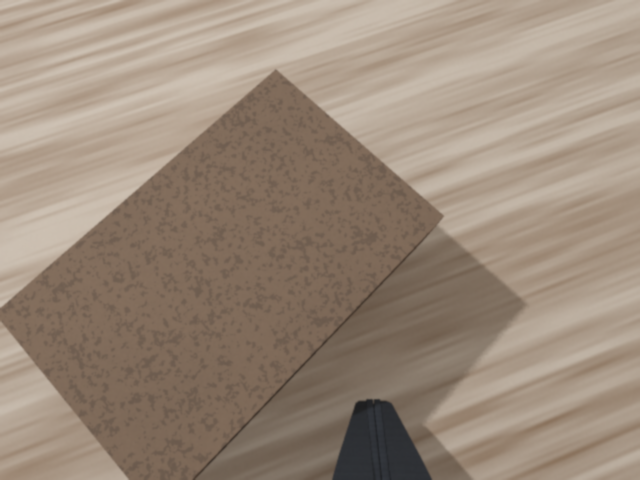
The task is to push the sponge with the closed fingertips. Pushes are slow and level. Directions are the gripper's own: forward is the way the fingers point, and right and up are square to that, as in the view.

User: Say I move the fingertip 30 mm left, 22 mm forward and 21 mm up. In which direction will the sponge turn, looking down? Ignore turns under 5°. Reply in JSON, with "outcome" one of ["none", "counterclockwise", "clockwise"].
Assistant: {"outcome": "none"}

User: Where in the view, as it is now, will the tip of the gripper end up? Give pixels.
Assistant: (266, 298)
